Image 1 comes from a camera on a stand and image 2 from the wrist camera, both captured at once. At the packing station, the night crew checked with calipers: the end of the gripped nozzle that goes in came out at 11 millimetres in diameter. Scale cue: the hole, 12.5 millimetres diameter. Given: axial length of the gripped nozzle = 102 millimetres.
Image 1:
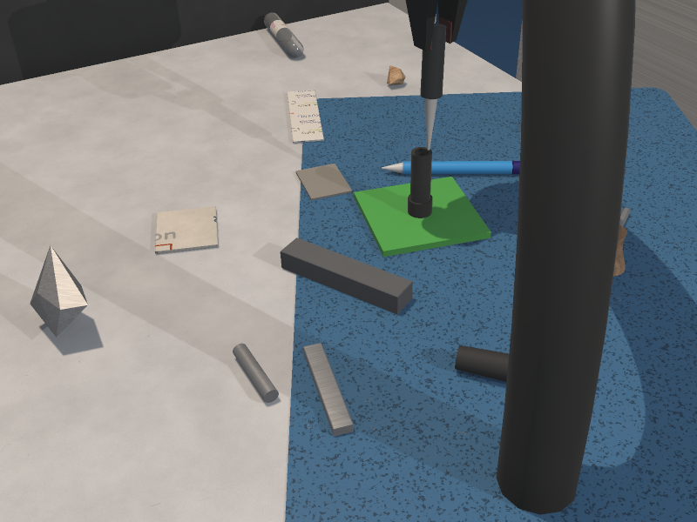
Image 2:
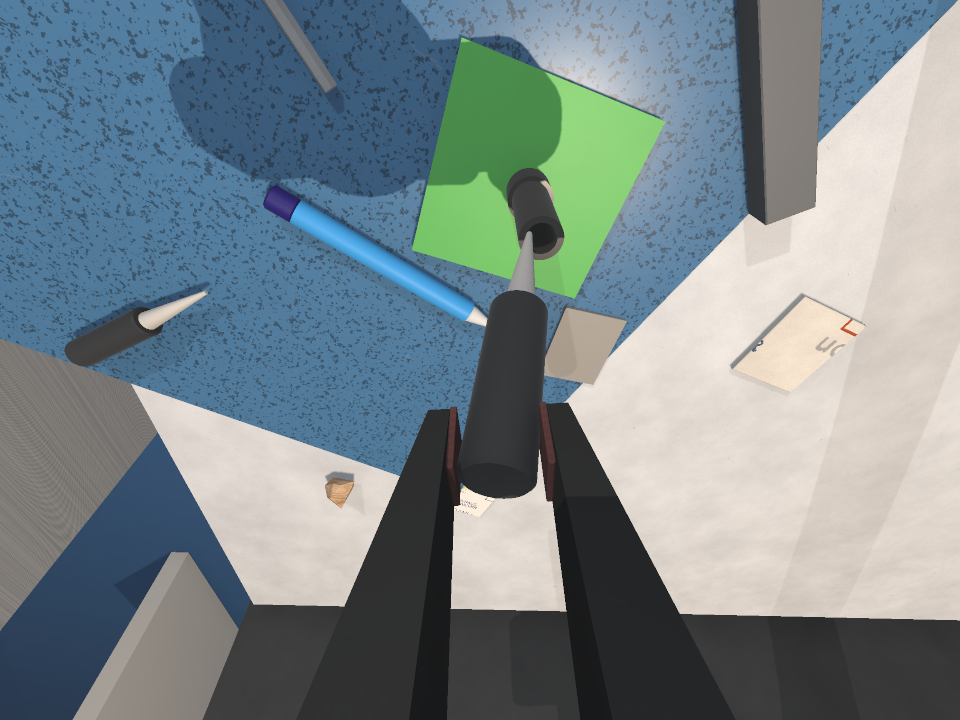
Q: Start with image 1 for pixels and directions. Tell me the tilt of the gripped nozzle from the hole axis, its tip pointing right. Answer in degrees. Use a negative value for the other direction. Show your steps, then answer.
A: Tip at (428, 149)
50 mm back along its center line: (431, 90)
If it were straight, that would be at (430, 95)
The difference has a component of 1.0 px right
At about 1.24 px/mm, that's 1.0 / 1.24 = 0.8 mm
Its back end leans asin(0.8 / 50) = 1° that way, so its tip points left
Answer: -1
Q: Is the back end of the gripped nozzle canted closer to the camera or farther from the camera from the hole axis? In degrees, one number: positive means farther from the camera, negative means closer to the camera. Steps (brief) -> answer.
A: If it were straight, the gripped nozzle would be seen about 61° from end-on
It's seen about 73° from end-on
Its back end leans 73 - 61 = 12° farther from the camera, so its tip points closer to the camera
Answer: 12
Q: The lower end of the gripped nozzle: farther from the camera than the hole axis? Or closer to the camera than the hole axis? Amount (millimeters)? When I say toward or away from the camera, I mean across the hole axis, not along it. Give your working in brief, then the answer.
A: Image 1: tip at (428, 149), hole at (421, 152)
Image 2: tip at (529, 234), hole at (541, 238)
Let g be the gap along the axis, d the offset away from image 1's camera, and s the offset to the right in image 1
s ≈ 5.5 mm
In image 1 it looks 2.1 mm out along the axis: 0.87 g + 0.49 d = 2.1
In image 2 it looks -3.8 mm across the axis (right is positive): -0.84 d - 0.55 s = -3.8
Solving: g = 1.9 mm, d = 0.9 mm
Answer: 0.9 mm farther
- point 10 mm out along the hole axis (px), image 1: (422, 141)
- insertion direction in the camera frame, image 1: [0.03, 0.80, 0.60]
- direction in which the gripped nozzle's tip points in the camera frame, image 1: [-0.01, 0.91, 0.42]
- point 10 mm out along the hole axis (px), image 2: (544, 249)
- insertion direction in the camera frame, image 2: [-0.02, -0.62, 0.79]
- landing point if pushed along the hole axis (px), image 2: (528, 232)
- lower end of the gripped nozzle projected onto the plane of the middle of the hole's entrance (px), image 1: (428, 151)
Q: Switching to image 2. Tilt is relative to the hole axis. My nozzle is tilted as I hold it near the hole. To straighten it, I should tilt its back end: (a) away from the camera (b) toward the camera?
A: b
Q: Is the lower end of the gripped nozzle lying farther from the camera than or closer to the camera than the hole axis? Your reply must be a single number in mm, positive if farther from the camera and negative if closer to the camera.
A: -4.0
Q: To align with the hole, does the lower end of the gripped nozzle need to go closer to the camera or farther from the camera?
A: farther
